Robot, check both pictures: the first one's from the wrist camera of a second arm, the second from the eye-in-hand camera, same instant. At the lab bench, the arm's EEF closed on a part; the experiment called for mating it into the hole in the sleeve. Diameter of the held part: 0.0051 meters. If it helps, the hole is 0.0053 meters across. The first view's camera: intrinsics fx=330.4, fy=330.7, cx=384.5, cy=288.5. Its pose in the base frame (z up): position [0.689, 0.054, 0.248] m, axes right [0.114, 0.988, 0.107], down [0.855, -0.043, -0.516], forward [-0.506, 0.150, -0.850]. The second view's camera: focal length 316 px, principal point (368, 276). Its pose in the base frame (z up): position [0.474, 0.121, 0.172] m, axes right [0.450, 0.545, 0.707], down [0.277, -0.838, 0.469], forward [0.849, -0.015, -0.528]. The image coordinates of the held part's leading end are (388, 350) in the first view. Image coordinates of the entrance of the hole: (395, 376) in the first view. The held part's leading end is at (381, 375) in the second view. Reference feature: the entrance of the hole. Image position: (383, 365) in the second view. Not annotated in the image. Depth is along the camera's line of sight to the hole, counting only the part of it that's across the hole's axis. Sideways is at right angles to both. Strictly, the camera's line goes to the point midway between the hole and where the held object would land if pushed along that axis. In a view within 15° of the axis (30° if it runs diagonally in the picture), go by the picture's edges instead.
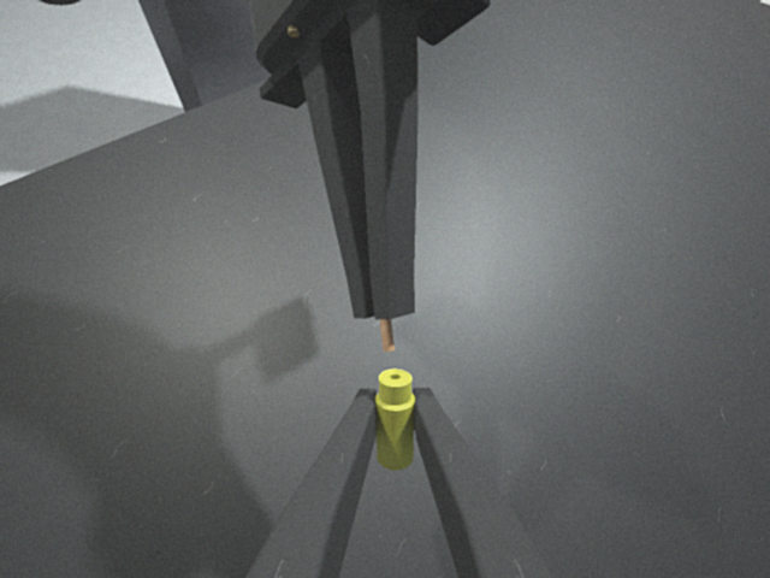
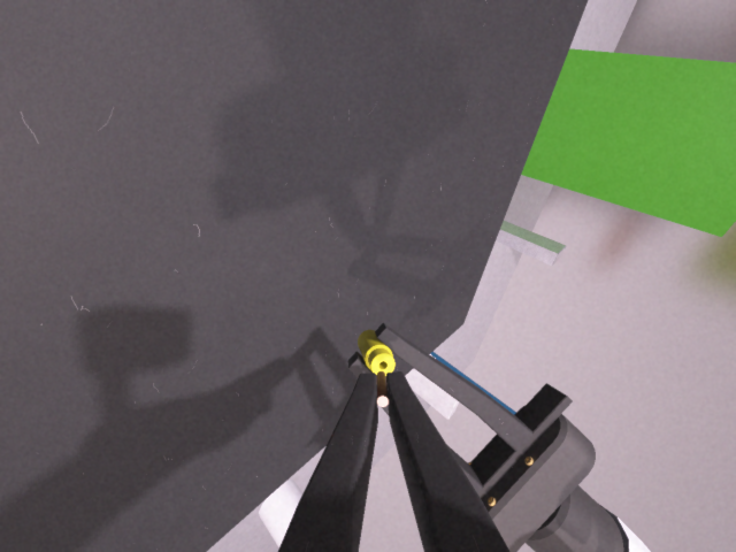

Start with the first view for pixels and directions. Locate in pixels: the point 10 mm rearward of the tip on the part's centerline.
(386, 327)
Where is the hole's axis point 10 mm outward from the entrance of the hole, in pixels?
(395, 355)
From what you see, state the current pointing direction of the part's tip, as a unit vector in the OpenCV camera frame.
[0.11, 0.99, 0.07]
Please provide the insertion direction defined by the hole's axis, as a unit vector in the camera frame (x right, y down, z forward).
[0.00, 0.97, 0.25]
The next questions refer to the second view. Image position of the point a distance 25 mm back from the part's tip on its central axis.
(382, 396)
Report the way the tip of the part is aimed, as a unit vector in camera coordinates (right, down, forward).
[0.02, -0.09, 1.00]
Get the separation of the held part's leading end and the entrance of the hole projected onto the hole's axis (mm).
11 mm
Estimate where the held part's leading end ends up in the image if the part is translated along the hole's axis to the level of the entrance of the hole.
(376, 366)
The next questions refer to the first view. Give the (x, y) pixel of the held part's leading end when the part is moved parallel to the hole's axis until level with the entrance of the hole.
(388, 373)
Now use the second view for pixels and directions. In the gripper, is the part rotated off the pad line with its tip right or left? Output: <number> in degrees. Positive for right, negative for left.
0
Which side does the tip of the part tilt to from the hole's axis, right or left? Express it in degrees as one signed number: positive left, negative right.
-9
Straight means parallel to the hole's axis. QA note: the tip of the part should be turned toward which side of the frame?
Left
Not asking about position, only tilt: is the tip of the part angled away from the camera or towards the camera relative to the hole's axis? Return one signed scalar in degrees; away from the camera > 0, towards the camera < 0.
8
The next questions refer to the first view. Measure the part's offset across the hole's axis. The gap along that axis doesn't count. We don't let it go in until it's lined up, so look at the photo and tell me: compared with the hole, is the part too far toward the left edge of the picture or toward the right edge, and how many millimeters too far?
Toward the left edge, 3 mm
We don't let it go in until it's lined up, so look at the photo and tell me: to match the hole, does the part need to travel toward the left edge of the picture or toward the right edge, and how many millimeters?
Toward the right edge, 3 mm
